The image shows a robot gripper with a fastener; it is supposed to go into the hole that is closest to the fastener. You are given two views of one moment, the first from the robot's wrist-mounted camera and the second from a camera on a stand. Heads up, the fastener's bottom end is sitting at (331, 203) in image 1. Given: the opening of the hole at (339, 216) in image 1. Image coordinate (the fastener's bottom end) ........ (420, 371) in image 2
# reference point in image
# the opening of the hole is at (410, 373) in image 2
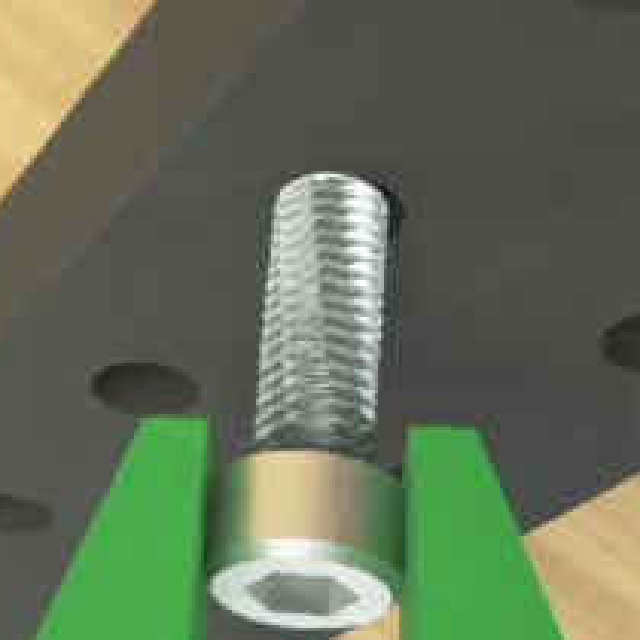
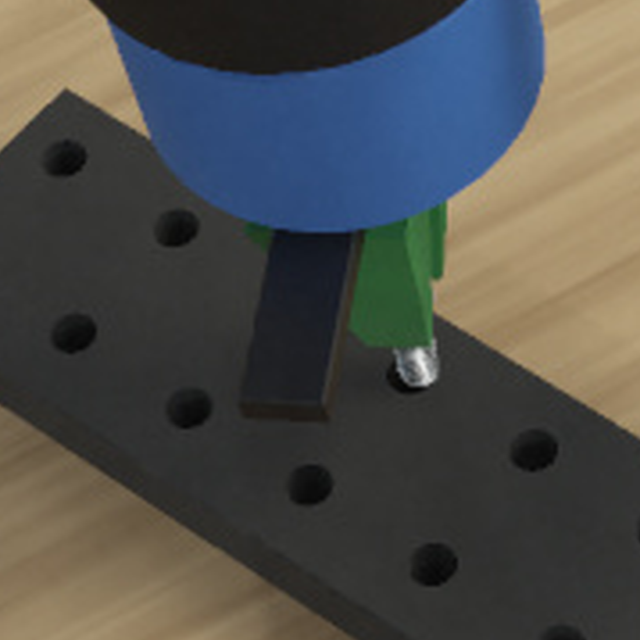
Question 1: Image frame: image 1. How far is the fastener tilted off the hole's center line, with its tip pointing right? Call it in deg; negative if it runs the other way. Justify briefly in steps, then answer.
Tip at (331, 203)
20 mm back along its center line: (312, 457)
If it were straight, that would be at (325, 457)
The difference has a component of 13.9 px left
At about 15.85 px/mm, that's 13.9 / 15.85 = 0.9 mm
Its back end leans asin(0.9 / 20) = 3° that way, so its tip points right
Answer: 3
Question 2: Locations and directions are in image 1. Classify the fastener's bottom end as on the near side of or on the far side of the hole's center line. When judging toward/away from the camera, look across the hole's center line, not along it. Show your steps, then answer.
Image 1: tip at (331, 203), hole at (339, 216)
Image 2: tip at (420, 371), hole at (410, 373)
Let g be the gap along the axis, d the offset away from image 1's camera, and s the offset to the right in image 1
s ≈ -0.5 mm
In image 1 it looks -0.9 mm out along the axis: 0.81 g + 0.59 d = -0.9
In image 2 it looks 2.0 mm across the axis (right is positive): -0.94 d - 0.35 s = 2.0
Solving: g = 0.3 mm, d = -1.9 mm
Answer: Near side
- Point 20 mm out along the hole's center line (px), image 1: (334, 467)
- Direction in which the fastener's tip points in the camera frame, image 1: [0.07, -0.82, 0.57]
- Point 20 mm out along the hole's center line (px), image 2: (394, 314)
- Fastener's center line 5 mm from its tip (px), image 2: (416, 355)
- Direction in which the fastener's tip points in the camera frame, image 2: [0.05, 0.49, 0.87]
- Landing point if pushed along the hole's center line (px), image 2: (420, 372)
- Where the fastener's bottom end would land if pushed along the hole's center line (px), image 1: (331, 199)
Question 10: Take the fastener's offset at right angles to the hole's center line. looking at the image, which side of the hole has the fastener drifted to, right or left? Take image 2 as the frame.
right
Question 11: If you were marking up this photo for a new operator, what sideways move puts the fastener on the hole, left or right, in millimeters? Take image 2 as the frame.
Left, 2.0 mm
